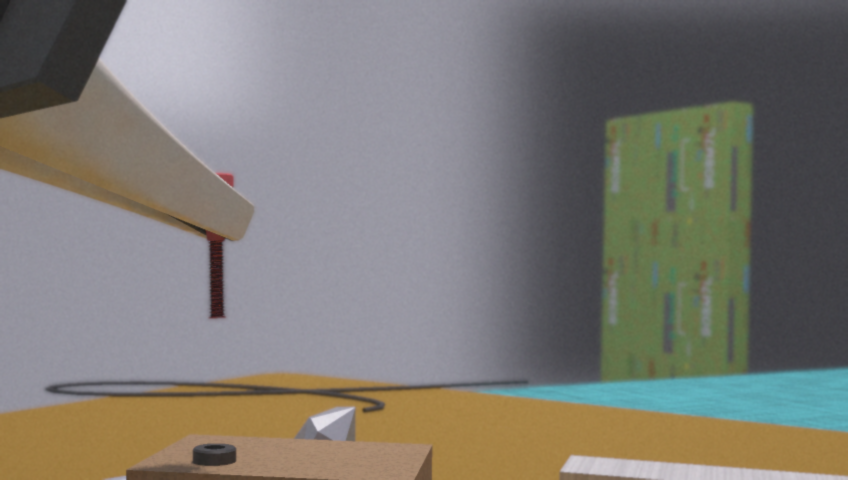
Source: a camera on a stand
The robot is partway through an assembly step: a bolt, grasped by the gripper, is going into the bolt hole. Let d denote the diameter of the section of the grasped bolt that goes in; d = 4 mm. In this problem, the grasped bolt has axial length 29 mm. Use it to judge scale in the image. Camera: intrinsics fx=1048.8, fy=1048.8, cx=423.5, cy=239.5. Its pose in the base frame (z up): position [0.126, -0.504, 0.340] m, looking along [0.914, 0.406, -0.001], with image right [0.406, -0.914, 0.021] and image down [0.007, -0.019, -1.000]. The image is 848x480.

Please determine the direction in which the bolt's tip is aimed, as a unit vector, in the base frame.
[-0.02, -0.05, -1.00]

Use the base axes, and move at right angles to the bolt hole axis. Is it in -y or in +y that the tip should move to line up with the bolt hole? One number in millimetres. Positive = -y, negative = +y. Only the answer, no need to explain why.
0.0

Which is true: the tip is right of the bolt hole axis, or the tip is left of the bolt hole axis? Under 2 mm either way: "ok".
ok

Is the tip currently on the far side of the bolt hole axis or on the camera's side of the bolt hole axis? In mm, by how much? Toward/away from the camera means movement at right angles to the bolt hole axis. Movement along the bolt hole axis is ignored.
0.0 mm

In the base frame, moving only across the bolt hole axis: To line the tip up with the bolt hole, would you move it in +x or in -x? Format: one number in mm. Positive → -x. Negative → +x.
0.0
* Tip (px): (217, 318)
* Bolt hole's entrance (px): (214, 447)
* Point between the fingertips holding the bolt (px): (234, 224)
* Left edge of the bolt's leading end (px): (207, 318)
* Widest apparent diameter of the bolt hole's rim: 22 px
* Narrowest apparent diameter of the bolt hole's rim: 4 px
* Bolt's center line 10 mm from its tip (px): (216, 269)
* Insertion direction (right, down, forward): [-0.02, 1.00, 0.00]
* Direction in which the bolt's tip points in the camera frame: [0.02, 1.00, -0.03]
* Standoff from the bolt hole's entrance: 26.2 mm
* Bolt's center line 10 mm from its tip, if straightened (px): (218, 269)
